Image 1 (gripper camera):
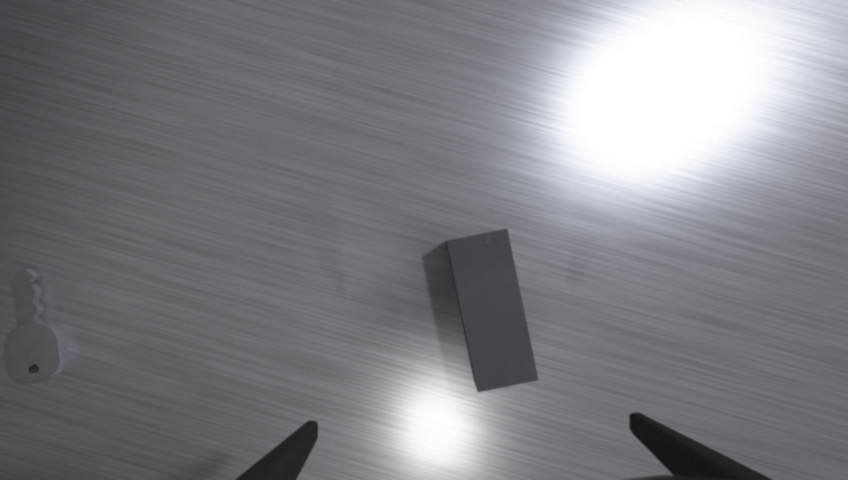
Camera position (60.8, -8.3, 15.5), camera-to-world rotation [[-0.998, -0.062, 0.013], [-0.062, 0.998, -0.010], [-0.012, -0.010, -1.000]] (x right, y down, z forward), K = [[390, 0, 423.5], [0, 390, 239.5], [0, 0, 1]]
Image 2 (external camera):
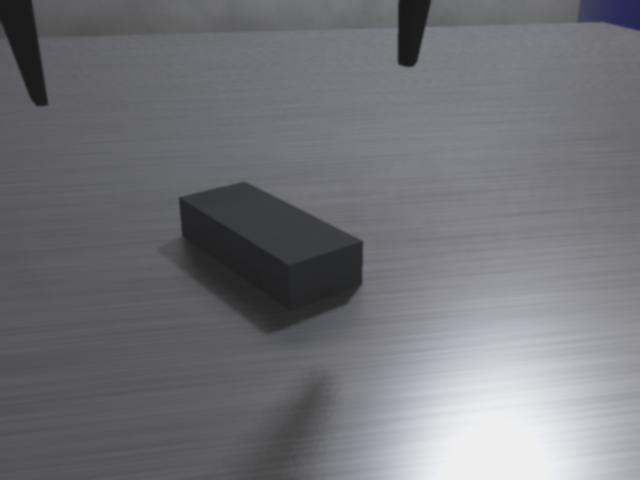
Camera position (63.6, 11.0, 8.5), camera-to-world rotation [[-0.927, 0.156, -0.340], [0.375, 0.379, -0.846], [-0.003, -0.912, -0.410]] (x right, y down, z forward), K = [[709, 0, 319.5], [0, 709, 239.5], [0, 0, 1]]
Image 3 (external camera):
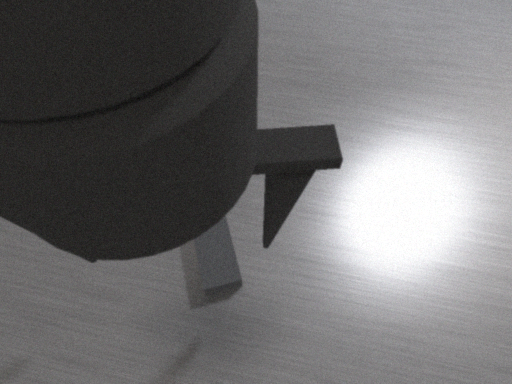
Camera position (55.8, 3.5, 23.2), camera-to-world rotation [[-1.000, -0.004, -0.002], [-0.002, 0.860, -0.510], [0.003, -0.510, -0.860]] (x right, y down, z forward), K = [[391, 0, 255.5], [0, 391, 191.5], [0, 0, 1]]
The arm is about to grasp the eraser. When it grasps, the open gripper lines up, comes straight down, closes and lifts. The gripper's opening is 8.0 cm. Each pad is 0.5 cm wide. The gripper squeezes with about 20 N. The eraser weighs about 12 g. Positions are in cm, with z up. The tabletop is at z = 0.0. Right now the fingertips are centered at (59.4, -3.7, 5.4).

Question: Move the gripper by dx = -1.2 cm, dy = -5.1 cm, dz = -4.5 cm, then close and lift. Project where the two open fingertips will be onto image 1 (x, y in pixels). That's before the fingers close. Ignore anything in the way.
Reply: (393, 238) and (607, 232)

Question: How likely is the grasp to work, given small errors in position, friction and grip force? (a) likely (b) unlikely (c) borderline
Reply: c
